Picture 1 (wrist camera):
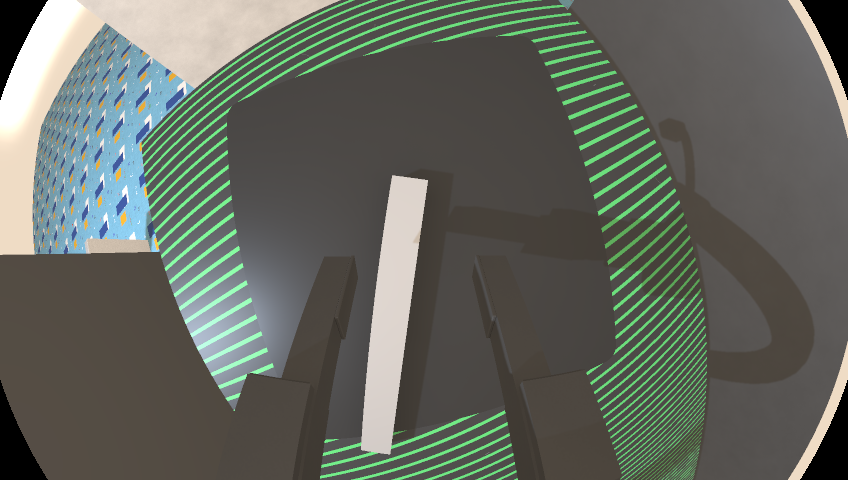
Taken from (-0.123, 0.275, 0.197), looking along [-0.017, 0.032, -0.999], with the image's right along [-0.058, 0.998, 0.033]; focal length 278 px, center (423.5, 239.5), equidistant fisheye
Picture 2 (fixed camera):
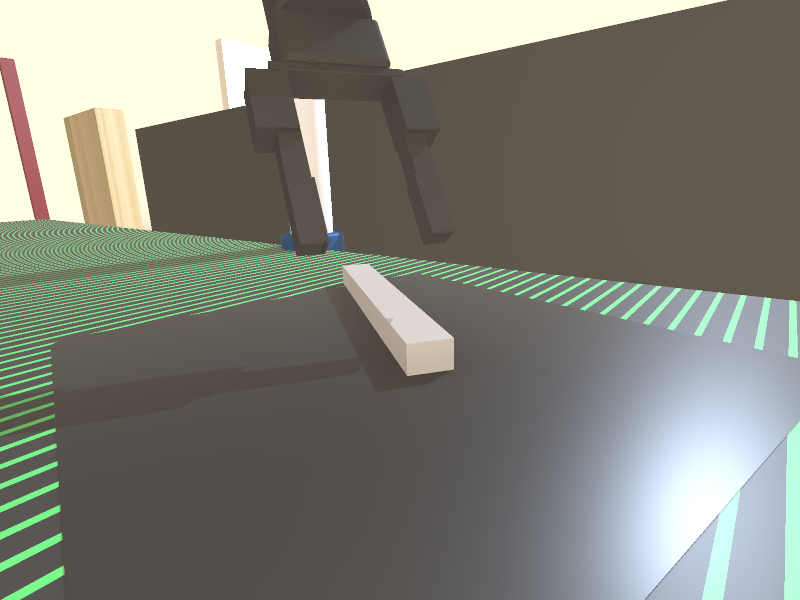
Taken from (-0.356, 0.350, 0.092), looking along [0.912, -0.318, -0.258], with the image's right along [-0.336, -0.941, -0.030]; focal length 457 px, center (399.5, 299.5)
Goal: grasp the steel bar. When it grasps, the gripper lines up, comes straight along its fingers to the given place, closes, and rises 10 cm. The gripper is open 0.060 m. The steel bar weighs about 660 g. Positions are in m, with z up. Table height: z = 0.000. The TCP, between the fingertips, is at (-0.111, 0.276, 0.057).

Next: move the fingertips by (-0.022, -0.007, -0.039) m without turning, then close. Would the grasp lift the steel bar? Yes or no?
No

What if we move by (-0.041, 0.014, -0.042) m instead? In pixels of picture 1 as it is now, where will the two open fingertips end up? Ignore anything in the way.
(394, 201) and (483, 201)
